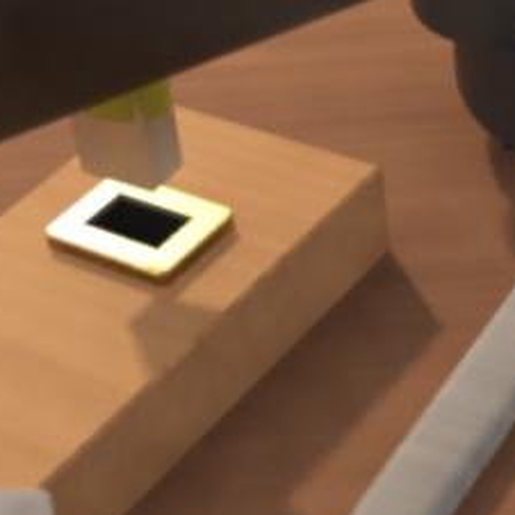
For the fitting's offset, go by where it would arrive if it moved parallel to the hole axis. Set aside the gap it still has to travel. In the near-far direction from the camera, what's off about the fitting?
It's too near the camera.
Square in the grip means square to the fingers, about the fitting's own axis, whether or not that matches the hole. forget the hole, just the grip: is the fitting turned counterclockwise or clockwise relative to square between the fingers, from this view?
counterclockwise
